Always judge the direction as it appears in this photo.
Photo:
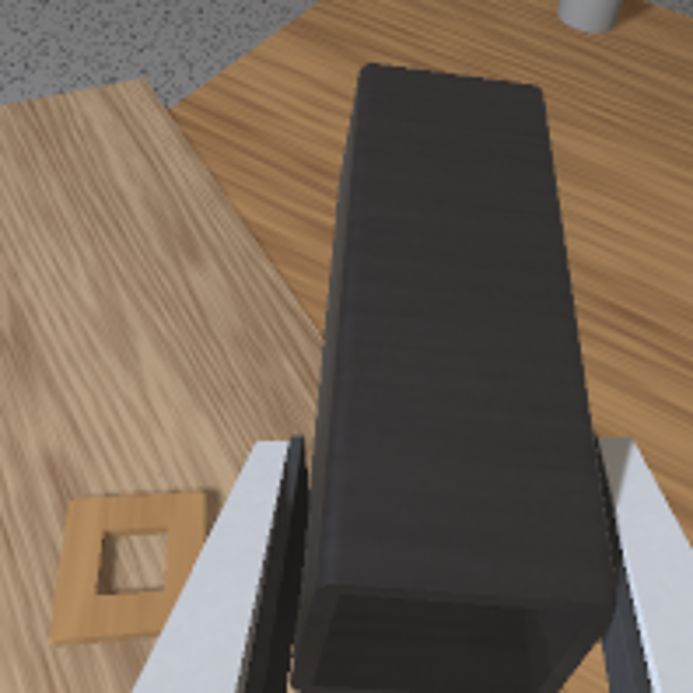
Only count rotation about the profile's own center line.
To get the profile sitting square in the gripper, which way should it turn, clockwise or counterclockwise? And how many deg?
counterclockwise, 11 degrees
